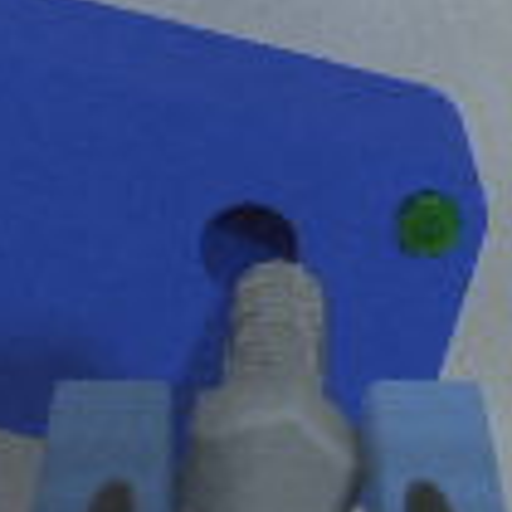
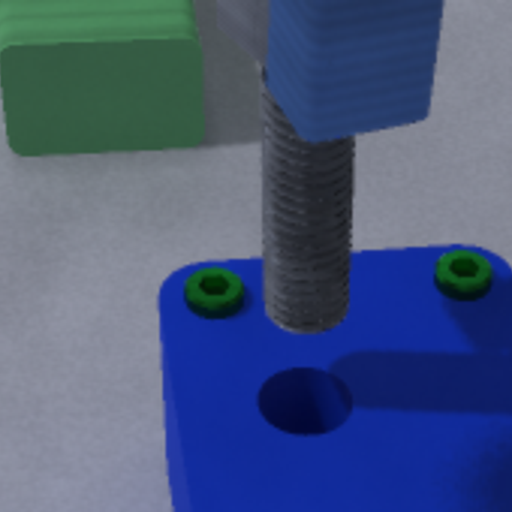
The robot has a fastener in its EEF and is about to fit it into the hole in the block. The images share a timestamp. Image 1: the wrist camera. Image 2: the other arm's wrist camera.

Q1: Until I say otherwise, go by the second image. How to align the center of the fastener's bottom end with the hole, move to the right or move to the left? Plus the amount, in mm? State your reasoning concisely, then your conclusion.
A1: Tip at (306, 305), hole at (305, 401)
Gap along the axis ≈ 9.3 mm
Pushed straight in, it lands at (304, 380)
Its miss has a component of 1.6 px to the left
Scale that way ≈ 10.54 px/mm
Offset = 1.6 / 10.54 = 0.2 mm
=> 0.2 mm right

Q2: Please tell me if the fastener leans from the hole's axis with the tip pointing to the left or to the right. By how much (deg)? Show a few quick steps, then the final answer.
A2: Tip at (306, 305)
10 mm back along its center line: (307, 221)
If it were straight, that would be at (309, 218)
The difference has a component of 1.8 px to the left
At about 11.48 px/mm, that's 1.8 / 11.48 = 0.2 mm
Its tail end leans asin(0.2 / 10) = 1° that way, so its tip points to the right
=> 1° right

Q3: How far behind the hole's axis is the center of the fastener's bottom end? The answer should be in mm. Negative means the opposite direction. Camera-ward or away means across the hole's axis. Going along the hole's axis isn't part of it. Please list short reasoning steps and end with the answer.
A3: The second image: tip at (306, 305), hole at (305, 401)
The first image: tip at (278, 301), hole at (249, 250)
Let g be the gap along the axis, d the offset away from the second image's camera, and s the offset to the right in the second image
s ≈ -0.2 mm
In the second image it looks 8.6 mm out along the axis: 0.71 g + 0.7 d = 8.6
In the first image it looks 2.6 mm across the axis (right is positive): 0.92 d - 0.4 s = 2.6
Solving: g = 9.4 mm, d = 2.7 mm
=> +2.7

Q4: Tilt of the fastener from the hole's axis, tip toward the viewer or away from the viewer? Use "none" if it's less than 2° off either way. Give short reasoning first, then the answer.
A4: If it were straight, the fastener would be seen about 48° from end-on
It's seen about 45° from end-on
Its tail end leans 48 - 45 = 3° toward the viewer, so its tip points away from the viewer
=> away
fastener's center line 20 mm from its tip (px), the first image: (272, 398)
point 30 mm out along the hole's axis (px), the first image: (247, 398)
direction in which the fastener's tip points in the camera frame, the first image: [0.03, -0.36, 0.93]
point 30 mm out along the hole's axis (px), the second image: (313, 136)
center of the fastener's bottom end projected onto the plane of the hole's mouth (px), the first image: (277, 260)
